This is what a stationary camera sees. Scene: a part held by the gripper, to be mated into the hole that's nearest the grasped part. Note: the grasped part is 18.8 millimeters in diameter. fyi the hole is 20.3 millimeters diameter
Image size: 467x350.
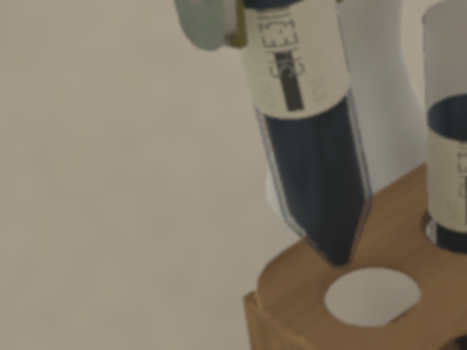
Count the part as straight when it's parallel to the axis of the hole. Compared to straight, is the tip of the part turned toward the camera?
No
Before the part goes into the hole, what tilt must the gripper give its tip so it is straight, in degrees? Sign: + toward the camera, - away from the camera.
+5°
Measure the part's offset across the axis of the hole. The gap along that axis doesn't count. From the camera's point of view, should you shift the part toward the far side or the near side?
The near side
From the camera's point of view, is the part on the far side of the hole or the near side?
The far side
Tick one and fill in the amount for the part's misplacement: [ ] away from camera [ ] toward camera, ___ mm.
Away from camera, 4.7 mm
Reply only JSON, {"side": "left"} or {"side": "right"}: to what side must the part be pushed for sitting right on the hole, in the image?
{"side": "right"}
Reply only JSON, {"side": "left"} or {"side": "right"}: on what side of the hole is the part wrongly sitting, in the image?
{"side": "left"}
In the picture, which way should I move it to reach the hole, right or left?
right
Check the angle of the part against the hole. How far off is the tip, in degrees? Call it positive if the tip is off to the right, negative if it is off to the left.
+5°
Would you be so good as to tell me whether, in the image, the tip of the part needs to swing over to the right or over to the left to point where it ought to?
It needs to swing 5° over to the left.
